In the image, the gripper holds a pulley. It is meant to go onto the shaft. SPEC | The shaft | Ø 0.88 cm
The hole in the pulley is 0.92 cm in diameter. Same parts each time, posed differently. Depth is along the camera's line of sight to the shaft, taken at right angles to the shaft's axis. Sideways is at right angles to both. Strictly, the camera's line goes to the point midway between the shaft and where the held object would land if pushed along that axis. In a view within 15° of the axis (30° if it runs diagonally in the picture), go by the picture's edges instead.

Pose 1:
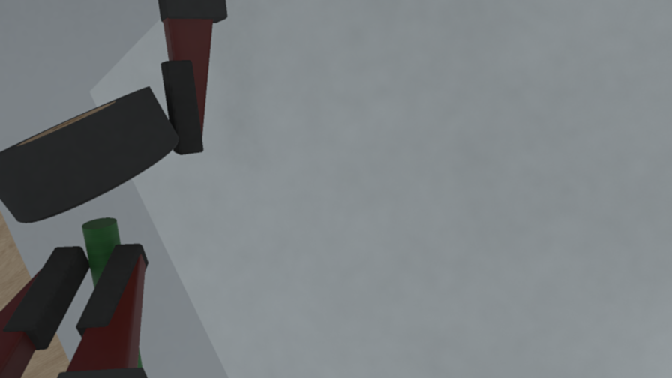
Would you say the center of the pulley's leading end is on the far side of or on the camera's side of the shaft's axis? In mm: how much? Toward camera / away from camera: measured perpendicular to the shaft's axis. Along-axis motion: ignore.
2.3 mm to the far side
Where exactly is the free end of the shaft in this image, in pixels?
(99, 223)
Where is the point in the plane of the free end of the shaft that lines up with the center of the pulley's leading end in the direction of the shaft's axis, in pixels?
(111, 218)

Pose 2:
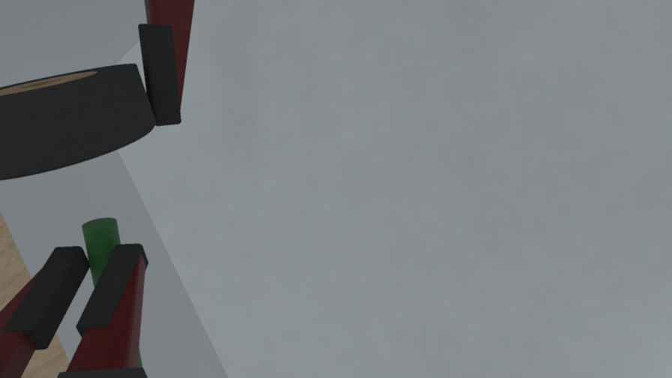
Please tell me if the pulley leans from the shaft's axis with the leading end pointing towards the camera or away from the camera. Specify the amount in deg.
1° away
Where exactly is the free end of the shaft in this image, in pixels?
(99, 223)
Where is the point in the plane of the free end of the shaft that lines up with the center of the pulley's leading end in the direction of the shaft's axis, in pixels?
(83, 223)

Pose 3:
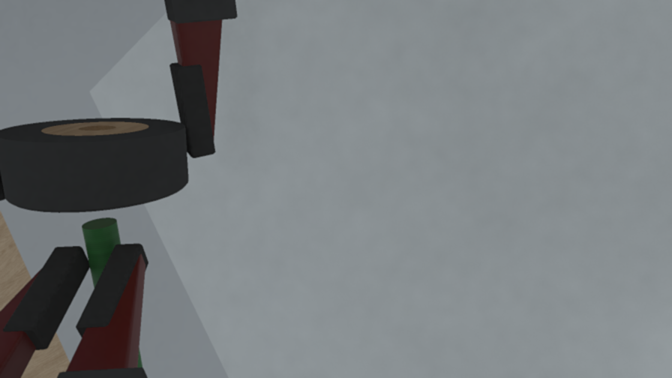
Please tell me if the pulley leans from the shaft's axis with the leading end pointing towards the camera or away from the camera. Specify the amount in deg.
0°
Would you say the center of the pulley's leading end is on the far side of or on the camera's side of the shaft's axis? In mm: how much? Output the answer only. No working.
3.6 mm to the far side
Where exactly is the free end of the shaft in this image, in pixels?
(99, 223)
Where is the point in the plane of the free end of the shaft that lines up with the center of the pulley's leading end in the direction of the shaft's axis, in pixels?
(109, 217)

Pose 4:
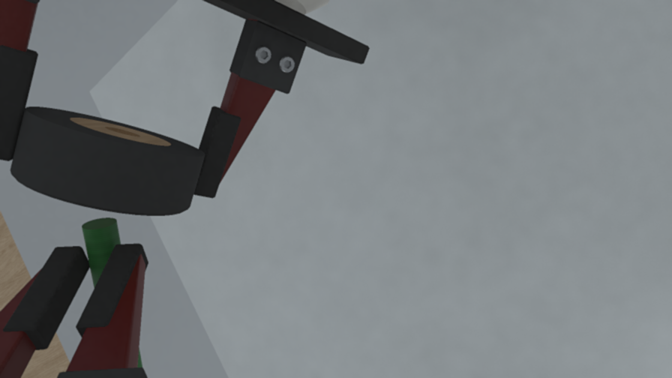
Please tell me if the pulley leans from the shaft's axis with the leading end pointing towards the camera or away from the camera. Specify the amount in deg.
0°
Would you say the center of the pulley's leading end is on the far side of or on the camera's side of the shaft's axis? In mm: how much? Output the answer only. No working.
2.5 mm to the far side
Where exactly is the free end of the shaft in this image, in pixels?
(99, 223)
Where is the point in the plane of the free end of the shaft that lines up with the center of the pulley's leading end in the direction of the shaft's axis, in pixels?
(112, 218)

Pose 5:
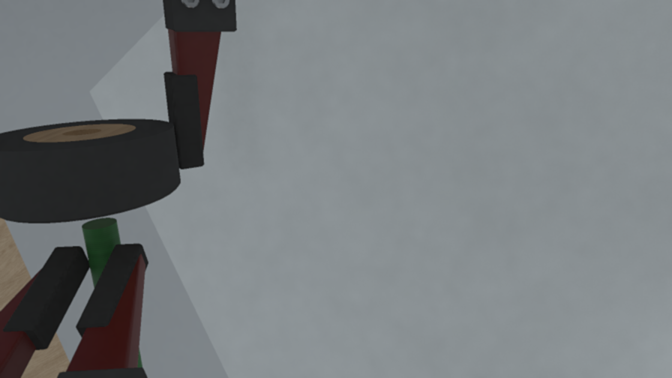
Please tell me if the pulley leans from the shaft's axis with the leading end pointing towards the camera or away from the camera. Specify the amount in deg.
0°
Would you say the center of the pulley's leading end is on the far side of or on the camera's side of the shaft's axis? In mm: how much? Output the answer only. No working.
0.0 mm
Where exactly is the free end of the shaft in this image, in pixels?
(99, 223)
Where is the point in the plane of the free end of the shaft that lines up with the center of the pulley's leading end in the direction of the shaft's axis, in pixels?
(99, 223)

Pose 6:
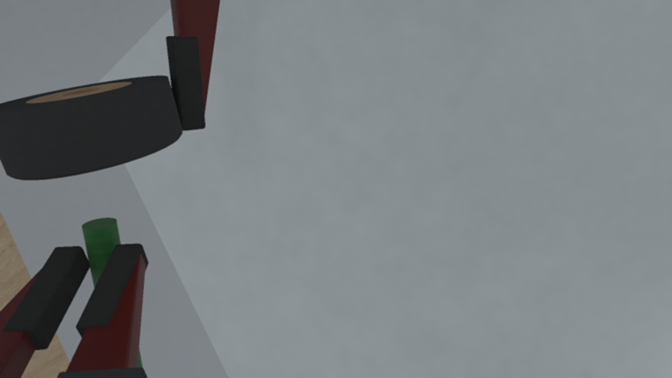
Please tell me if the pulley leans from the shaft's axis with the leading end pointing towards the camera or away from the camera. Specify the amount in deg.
1° away
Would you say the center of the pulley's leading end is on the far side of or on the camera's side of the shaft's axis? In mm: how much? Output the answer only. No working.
6.8 mm to the far side
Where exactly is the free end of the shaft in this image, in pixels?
(99, 223)
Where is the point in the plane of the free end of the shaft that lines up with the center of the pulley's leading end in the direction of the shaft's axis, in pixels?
(112, 213)

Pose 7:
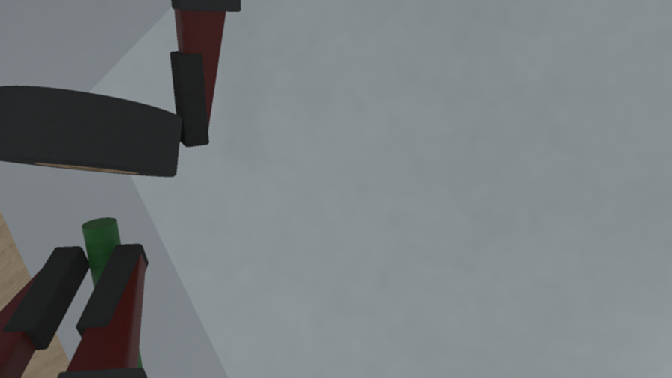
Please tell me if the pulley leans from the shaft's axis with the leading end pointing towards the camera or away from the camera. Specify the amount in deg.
14° towards
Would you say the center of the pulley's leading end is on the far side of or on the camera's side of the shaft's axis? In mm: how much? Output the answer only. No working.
3.0 mm to the far side
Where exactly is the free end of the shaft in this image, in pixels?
(99, 223)
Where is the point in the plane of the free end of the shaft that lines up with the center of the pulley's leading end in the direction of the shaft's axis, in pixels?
(98, 220)

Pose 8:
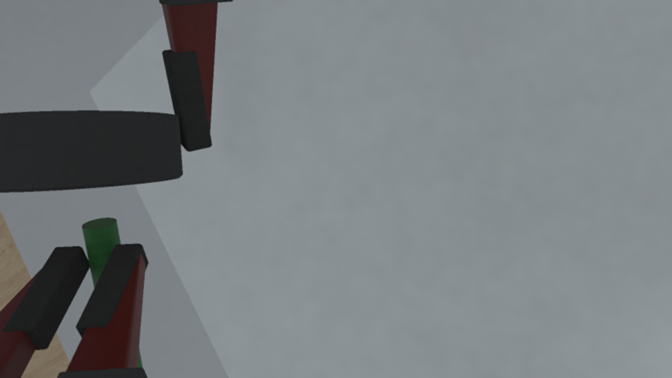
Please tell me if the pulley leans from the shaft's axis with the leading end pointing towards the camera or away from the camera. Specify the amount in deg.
11° towards
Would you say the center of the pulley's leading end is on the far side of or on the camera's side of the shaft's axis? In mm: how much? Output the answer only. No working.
4.4 mm to the camera's side
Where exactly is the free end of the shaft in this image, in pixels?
(99, 223)
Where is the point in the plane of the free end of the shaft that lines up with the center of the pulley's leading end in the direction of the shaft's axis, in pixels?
(100, 228)
